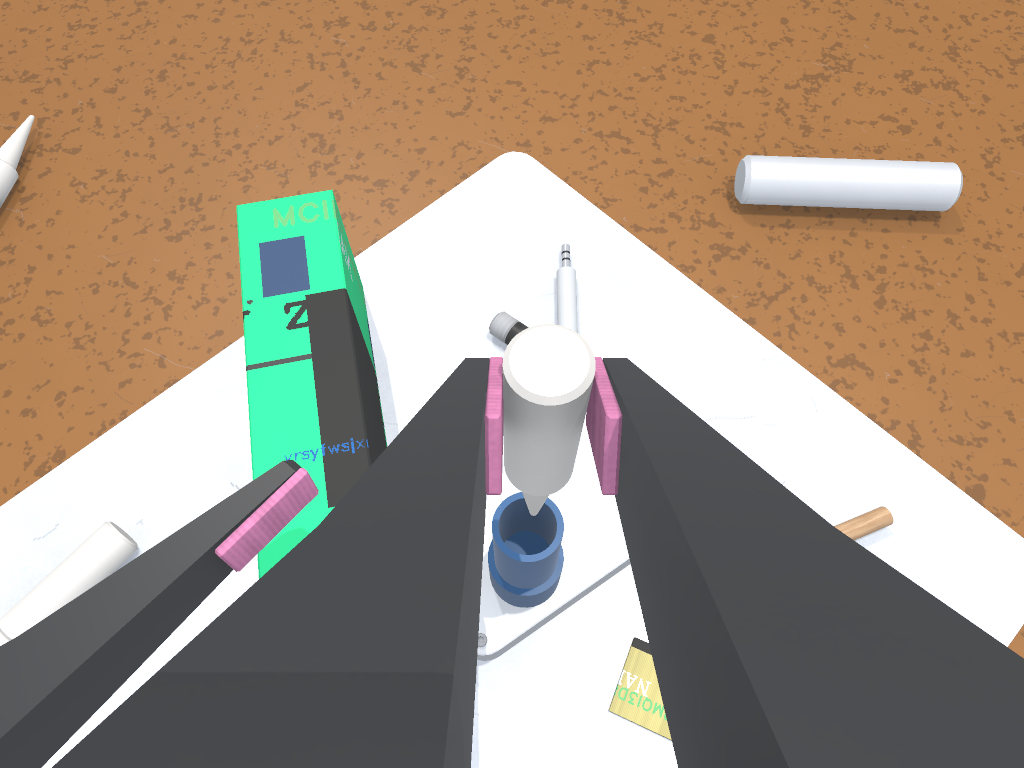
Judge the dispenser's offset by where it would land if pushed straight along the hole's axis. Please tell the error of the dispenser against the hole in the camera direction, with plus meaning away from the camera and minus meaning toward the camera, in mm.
-0.7 mm

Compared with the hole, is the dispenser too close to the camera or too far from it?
Too close

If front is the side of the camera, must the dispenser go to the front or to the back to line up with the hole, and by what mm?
To the back, 0.7 mm.

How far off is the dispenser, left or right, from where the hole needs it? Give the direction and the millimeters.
1.2 mm right
